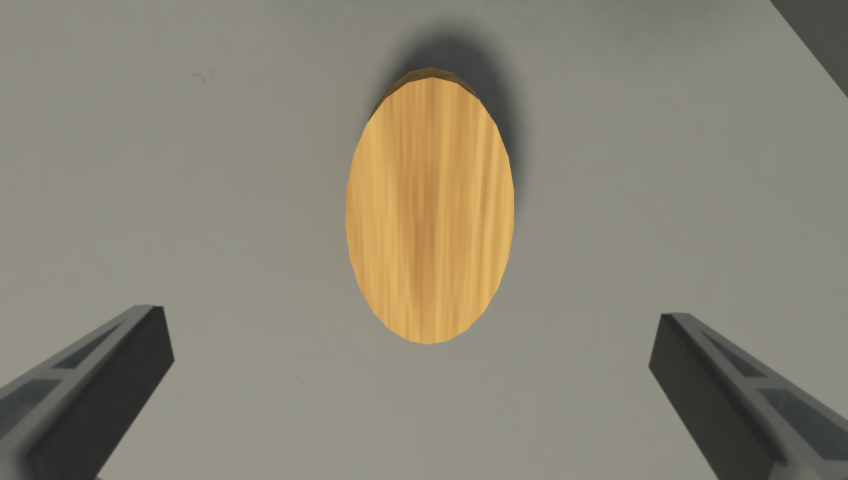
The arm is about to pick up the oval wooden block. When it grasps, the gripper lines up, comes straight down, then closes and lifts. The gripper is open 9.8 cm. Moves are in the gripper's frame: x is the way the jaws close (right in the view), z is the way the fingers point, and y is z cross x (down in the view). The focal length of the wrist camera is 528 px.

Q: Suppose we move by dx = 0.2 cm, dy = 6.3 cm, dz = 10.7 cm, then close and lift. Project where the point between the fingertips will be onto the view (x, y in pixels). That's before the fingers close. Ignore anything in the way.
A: (419, 314)

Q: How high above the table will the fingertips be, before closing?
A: 1.3 cm

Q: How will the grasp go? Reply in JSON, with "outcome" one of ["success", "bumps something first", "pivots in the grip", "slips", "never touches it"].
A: {"outcome": "slips"}
